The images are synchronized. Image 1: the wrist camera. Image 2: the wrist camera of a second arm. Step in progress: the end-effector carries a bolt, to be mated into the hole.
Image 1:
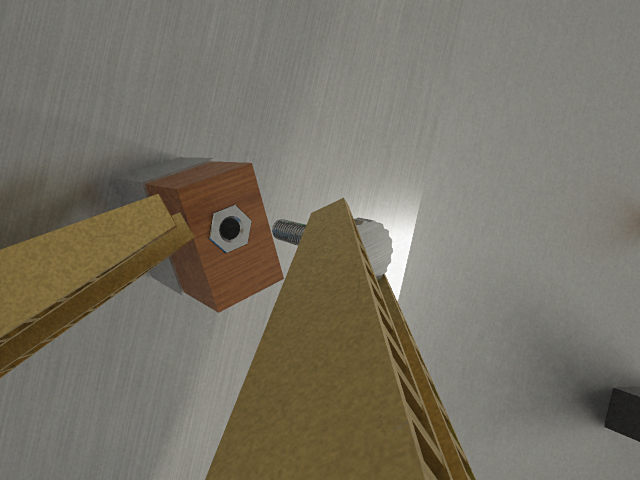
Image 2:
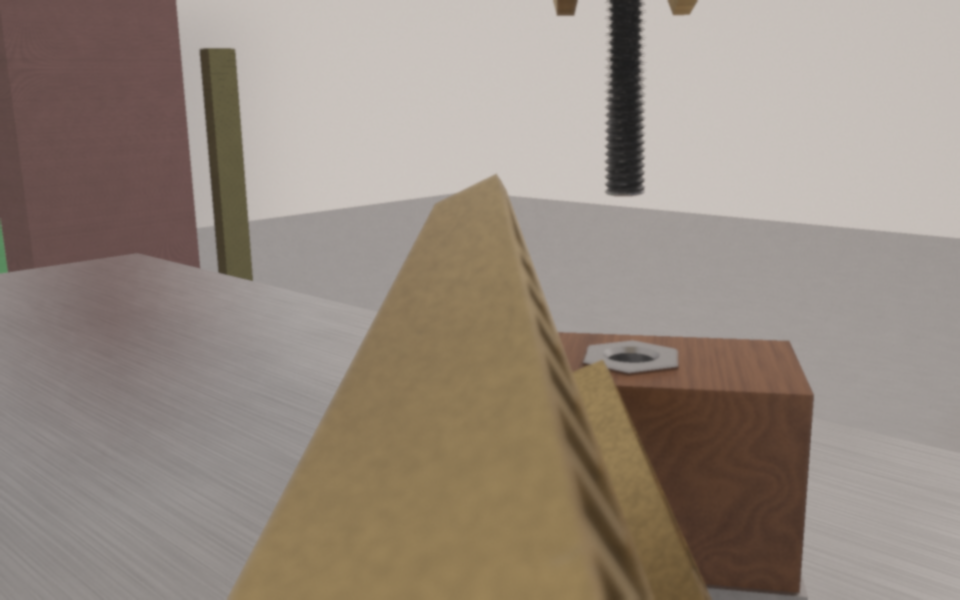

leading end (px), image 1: (280, 229)
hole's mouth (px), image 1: (231, 229)
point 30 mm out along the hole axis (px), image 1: (269, 239)
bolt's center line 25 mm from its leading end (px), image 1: (318, 239)
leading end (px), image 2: (624, 193)
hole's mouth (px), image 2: (631, 354)
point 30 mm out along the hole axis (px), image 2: (634, 201)
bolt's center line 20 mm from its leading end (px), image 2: (625, 87)
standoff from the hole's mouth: 30.9 mm
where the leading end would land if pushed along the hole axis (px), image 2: (621, 346)
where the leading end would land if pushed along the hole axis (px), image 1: (241, 220)
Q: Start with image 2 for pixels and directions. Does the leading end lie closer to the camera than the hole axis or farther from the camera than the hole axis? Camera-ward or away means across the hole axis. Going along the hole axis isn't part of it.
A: farther
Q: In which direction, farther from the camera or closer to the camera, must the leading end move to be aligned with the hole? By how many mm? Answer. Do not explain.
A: 5.4 mm closer
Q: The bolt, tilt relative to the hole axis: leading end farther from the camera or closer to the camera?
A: farther
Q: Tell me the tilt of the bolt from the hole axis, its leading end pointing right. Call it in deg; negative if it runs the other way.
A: 1
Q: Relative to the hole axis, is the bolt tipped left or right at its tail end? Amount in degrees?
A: 1° left
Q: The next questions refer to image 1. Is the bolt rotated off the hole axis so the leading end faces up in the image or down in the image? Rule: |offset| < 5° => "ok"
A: ok
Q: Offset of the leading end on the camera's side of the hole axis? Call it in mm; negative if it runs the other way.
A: -3.2
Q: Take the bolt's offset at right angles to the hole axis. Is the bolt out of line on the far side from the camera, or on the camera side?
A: On the far side from the camera, 3.2 mm.
